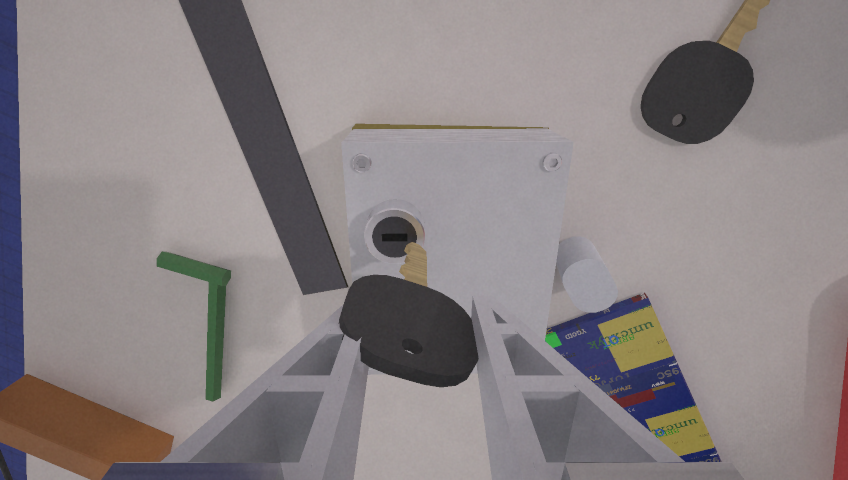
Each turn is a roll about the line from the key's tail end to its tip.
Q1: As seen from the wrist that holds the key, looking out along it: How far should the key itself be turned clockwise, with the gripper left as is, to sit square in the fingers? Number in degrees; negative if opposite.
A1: -21
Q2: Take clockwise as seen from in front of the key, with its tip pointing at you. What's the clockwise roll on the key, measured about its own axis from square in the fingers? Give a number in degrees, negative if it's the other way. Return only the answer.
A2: -21
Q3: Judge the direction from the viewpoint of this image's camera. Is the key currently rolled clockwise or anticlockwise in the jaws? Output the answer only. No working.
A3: clockwise
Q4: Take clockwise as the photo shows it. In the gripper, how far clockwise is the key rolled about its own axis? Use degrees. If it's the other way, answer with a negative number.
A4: 21
